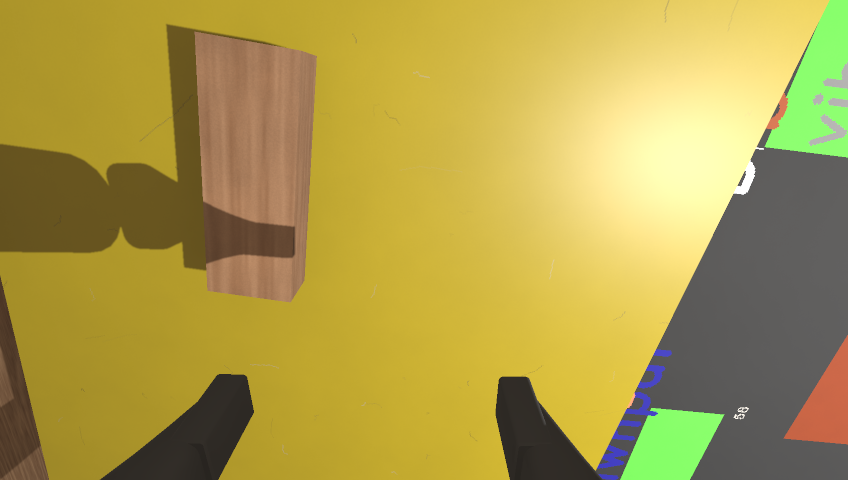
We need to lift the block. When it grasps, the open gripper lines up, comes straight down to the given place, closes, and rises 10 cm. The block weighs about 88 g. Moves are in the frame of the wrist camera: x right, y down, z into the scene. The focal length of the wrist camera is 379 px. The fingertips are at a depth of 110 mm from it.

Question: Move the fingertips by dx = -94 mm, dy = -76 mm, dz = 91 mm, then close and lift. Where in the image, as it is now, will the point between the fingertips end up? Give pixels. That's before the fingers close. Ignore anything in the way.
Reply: [219, 182]

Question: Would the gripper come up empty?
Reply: Yes

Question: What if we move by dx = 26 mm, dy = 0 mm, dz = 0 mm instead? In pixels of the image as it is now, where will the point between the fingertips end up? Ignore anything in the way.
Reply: [462, 394]

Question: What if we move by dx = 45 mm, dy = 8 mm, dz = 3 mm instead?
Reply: [525, 418]

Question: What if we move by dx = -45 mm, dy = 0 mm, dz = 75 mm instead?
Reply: [302, 332]

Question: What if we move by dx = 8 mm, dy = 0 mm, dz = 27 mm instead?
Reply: [406, 364]

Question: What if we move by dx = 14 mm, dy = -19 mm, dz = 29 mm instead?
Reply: [421, 309]

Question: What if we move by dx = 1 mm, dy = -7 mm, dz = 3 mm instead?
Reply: [377, 366]

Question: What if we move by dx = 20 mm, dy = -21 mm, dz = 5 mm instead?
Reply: [442, 318]
